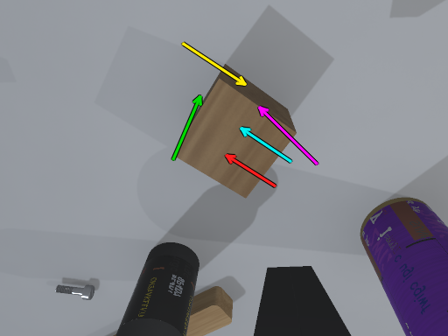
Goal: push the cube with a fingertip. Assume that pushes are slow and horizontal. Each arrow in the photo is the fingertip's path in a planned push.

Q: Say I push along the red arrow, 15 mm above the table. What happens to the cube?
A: It slides, and turns clockwise by about 40° (seen from above).
